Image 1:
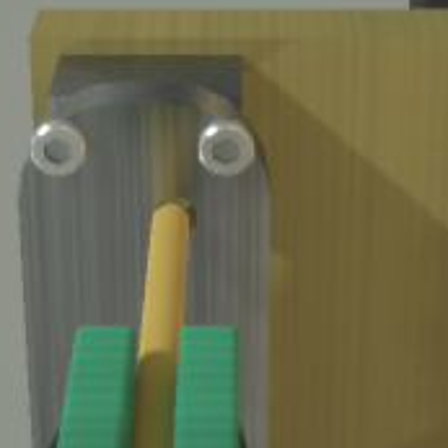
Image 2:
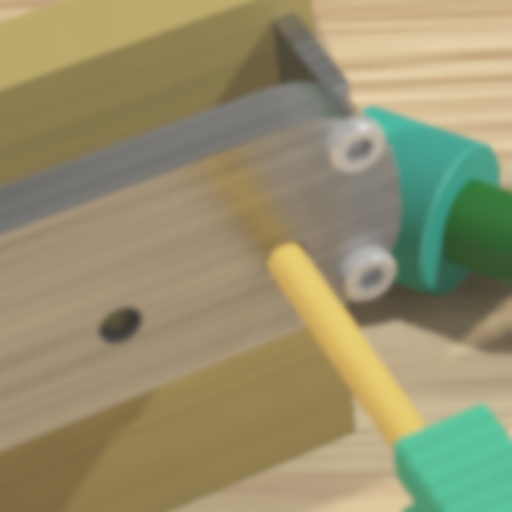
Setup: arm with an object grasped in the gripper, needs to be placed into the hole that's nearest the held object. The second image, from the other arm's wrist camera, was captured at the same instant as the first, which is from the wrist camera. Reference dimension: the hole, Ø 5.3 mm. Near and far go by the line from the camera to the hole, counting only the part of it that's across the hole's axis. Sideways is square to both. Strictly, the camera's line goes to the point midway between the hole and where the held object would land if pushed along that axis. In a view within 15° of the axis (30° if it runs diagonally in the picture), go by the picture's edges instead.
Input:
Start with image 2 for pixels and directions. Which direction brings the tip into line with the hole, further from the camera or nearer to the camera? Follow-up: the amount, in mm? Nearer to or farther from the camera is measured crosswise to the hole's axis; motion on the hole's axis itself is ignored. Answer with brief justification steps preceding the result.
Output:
Image 2: tip at (283, 257), hole at (287, 259)
Image 1: tip at (170, 219), hole at (176, 216)
Let g be the gap along the axis, d the offset away from image 2's camera, and s the offset to the right in image 2
s ≈ -0.2 mm
In image 2 it looks -0.4 mm out along the axis: 0.73 g + 0.68 d = -0.4
In image 1 it looks -0.6 mm across the axis (right is positive): 0.91 d - 0.42 s = -0.6
Solving: g = 0.2 mm, d = -0.8 mm
Answer: 0.8 mm further
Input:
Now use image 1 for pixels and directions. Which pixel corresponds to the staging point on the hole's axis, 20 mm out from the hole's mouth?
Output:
(170, 290)
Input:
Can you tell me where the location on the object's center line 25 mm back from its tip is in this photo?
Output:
(163, 314)
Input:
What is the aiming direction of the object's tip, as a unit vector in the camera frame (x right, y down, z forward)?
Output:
[0.00, -0.42, 0.91]
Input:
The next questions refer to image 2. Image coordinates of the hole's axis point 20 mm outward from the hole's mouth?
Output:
(361, 366)
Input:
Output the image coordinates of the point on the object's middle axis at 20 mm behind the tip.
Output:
(358, 364)
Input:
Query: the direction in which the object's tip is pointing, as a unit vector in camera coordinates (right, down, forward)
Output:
[-0.48, -0.50, 0.72]
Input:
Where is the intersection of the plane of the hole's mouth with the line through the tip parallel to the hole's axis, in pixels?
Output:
(283, 256)
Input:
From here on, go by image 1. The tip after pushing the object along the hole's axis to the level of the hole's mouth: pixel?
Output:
(170, 219)
